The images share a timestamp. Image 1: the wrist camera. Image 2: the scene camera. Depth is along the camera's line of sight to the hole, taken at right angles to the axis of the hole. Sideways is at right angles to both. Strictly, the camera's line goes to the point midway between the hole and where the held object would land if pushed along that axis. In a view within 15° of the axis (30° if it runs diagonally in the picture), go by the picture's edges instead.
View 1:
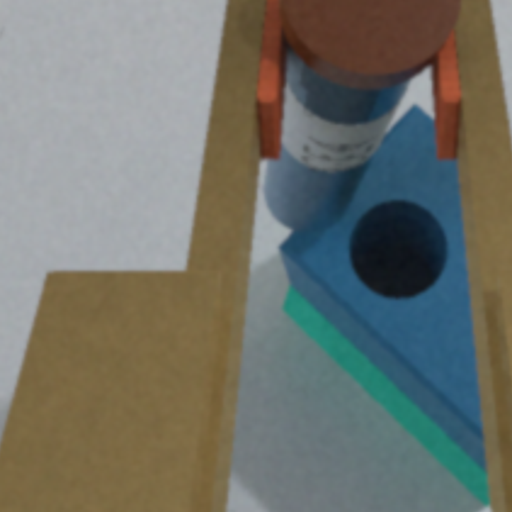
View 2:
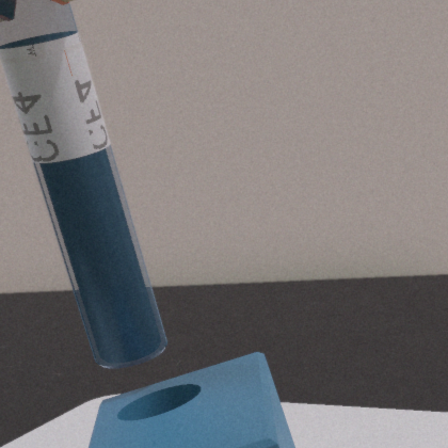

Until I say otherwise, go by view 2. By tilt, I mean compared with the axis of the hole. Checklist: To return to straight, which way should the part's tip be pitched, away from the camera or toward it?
The tip should be pitched 5° toward the camera.
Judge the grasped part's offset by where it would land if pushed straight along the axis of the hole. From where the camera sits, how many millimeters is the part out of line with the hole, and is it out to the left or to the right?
1.9 mm, to the left
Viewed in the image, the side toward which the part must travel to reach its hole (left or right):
Right
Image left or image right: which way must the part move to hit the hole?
Image right
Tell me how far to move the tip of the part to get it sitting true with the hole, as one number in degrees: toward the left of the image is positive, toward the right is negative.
-3°
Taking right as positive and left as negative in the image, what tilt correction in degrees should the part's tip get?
3°
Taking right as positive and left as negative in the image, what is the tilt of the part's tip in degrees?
-3°
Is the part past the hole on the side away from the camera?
Yes
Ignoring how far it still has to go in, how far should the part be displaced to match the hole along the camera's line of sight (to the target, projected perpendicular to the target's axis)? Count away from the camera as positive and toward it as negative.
-19.5 mm
